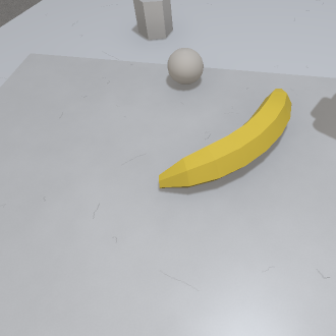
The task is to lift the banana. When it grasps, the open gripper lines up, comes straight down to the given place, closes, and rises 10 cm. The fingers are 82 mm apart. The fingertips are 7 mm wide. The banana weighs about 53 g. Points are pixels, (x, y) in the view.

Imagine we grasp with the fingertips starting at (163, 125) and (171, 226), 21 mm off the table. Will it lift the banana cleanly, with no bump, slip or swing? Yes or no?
No
